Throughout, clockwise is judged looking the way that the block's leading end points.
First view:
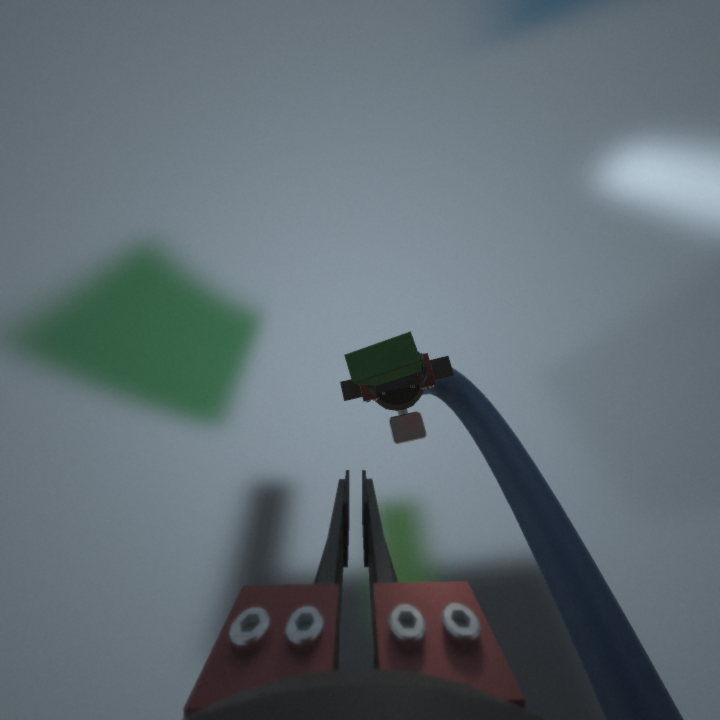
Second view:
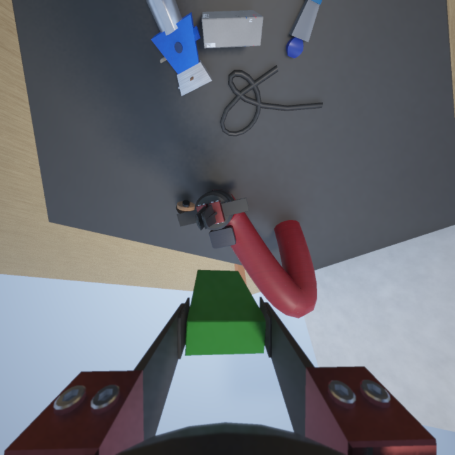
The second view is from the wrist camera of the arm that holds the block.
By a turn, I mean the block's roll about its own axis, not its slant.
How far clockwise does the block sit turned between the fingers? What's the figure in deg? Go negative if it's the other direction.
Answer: 4.1
